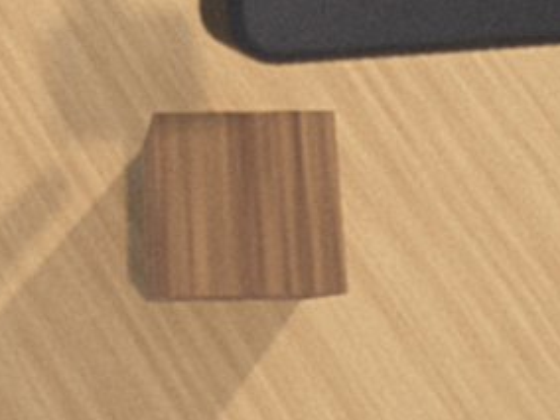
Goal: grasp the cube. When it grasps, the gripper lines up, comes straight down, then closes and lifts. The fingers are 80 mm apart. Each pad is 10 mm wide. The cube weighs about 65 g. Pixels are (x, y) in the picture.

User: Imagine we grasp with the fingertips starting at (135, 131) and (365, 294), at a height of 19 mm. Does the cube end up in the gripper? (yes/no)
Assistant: yes
